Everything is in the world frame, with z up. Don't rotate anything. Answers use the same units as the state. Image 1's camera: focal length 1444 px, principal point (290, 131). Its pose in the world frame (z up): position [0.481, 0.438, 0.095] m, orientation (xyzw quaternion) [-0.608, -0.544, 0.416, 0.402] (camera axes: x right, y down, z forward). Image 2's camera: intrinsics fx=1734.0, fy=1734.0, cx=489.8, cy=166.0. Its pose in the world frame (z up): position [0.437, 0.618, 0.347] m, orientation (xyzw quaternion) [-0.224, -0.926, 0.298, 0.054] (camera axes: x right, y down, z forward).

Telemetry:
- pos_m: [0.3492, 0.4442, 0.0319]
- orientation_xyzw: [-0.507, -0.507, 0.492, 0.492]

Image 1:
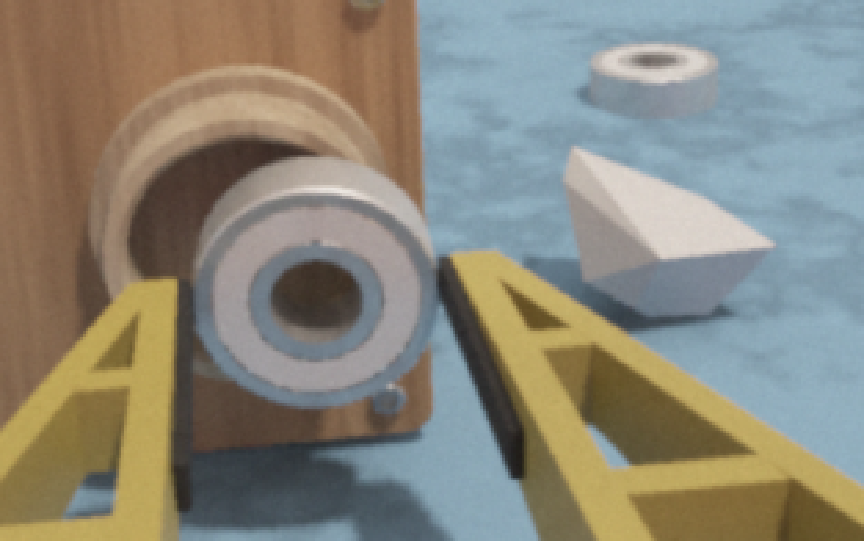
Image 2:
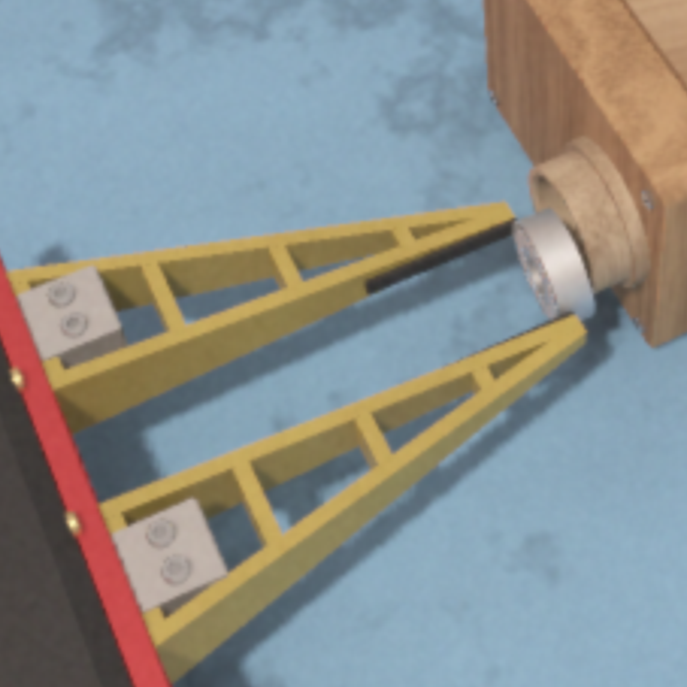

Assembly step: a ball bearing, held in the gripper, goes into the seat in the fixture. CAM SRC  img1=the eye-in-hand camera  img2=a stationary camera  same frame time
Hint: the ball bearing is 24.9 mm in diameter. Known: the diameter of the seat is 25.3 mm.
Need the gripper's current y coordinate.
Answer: 0.4442 m

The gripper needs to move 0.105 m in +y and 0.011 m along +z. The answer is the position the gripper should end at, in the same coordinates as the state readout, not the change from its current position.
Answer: [0.3492, 0.5492, 0.0429]

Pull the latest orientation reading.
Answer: [-0.507, -0.507, 0.492, 0.492]
